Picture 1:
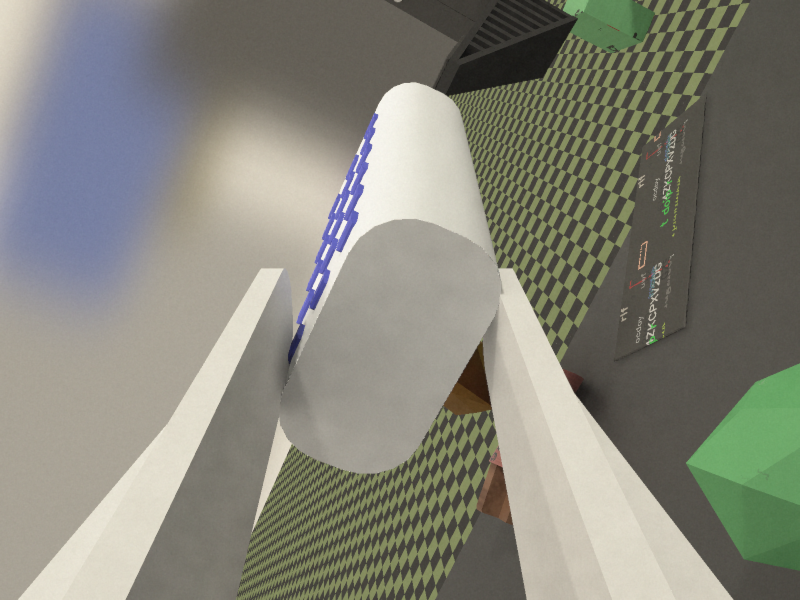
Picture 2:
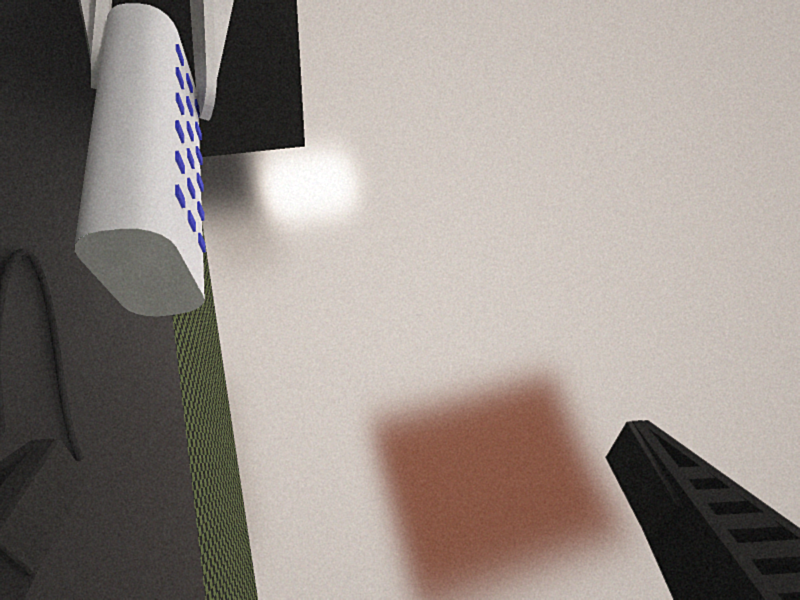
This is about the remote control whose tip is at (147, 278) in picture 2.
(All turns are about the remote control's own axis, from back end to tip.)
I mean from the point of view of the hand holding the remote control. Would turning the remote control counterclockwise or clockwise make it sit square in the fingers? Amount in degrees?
counterclockwise, 25 degrees
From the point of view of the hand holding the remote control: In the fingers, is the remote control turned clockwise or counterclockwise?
clockwise
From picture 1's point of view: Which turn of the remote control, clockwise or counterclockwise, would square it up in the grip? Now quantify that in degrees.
counterclockwise, 25 degrees
